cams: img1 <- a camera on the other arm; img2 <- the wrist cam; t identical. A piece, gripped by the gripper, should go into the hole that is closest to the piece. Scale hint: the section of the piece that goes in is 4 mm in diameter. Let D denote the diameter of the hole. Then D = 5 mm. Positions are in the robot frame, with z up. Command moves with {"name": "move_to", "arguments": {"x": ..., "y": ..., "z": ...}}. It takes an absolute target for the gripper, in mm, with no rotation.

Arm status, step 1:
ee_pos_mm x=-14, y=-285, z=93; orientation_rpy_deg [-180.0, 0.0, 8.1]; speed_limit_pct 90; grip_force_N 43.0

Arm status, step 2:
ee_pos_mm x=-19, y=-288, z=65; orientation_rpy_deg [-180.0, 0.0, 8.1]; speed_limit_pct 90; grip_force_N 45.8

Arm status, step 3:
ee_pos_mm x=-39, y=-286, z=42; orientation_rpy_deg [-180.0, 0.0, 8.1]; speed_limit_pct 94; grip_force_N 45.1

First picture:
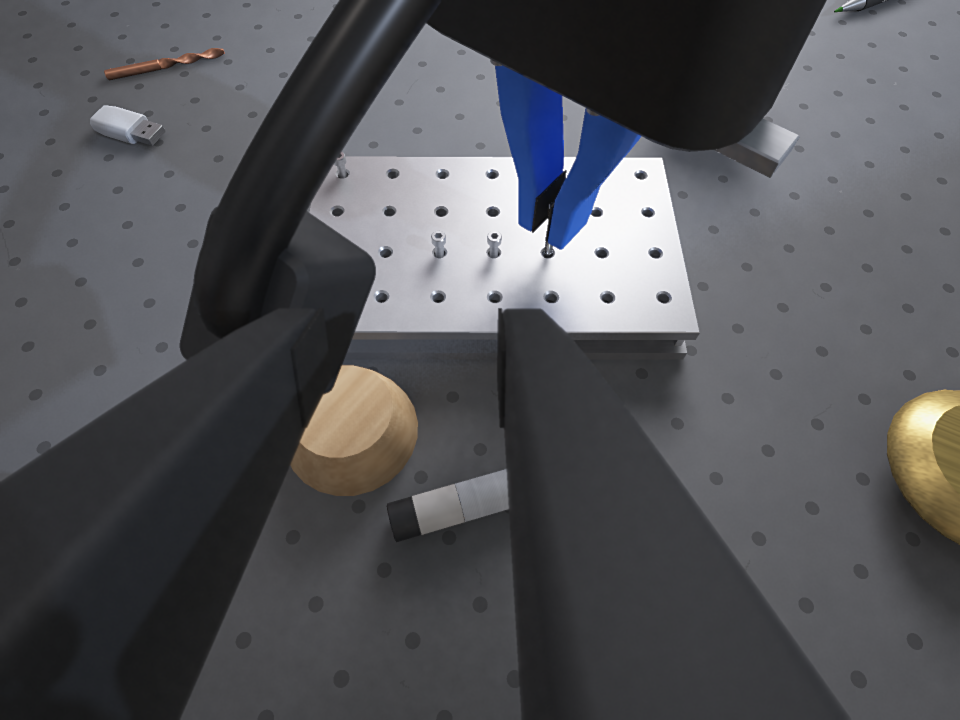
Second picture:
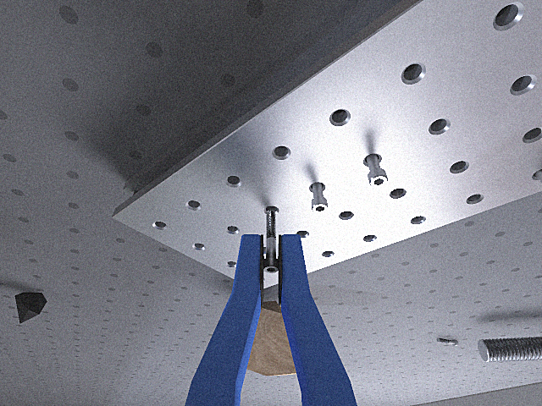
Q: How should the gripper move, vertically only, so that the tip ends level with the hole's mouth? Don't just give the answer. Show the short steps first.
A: Now at x=-39, y=-286, z=42
Move by x=0, y=0, z=-1
x: -39 + 0 = -39
y: -286 + 0 = -286
z: 42 - 1 = 41
Final answer: {"name": "move_to", "arguments": {"x": -39, "y": -286, "z": 41}}
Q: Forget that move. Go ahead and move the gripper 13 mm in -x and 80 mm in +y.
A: {"name": "move_to", "arguments": {"x": -52, "y": -206, "z": 42}}
